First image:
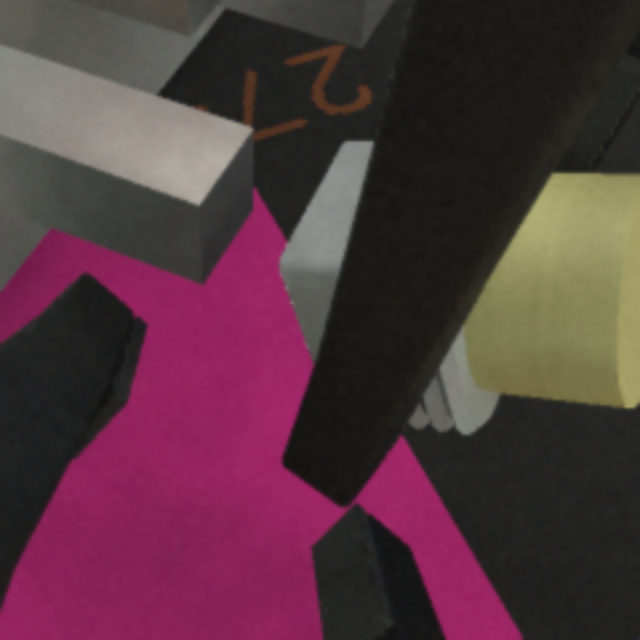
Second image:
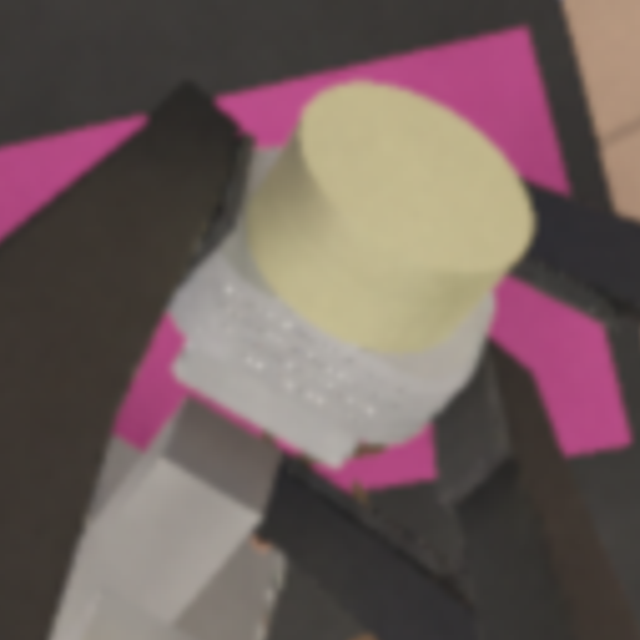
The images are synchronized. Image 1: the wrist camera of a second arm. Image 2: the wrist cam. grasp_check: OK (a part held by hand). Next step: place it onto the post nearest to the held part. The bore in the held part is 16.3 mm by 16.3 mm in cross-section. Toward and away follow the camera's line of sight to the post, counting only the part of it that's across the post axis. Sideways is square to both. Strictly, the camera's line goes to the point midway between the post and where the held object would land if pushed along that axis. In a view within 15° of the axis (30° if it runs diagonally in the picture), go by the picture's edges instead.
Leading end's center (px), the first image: (335, 268)
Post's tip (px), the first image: (228, 207)
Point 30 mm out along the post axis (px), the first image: (446, 285)
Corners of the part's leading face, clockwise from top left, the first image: (346, 135), (386, 273), (325, 402), (275, 263)
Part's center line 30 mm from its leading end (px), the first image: (568, 285)
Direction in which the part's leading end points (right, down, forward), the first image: [-0.87, -0.07, 0.49]
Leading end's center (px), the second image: (287, 355)
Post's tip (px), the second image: (224, 454)
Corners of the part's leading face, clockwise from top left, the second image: (239, 246), (395, 337), (338, 471), (168, 374)
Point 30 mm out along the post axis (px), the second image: (345, 297)
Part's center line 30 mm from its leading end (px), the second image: (385, 221)
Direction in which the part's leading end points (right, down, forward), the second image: [-0.39, 0.64, 0.66]
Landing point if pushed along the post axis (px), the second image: (228, 431)
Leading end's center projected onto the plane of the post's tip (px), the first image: (230, 230)
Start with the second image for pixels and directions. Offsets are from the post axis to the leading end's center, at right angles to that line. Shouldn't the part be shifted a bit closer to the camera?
Yes
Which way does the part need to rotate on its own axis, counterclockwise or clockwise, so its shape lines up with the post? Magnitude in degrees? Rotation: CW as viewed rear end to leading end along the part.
Counterclockwise, 1°
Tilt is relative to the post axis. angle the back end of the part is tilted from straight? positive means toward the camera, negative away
+19°
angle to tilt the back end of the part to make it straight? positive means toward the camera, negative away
-19°
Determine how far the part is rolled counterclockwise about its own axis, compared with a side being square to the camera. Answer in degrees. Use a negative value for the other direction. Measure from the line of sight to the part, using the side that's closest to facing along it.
+8
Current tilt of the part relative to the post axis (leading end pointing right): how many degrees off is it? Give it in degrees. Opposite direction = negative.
+1
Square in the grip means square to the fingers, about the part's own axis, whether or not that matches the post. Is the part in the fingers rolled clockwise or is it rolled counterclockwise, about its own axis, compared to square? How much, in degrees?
Counterclockwise, 1°
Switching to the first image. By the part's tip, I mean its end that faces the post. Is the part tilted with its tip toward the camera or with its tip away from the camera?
It's tilted 12° with its tip away from the camera.
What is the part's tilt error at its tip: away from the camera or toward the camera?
The tip is off by 12° away from the camera.
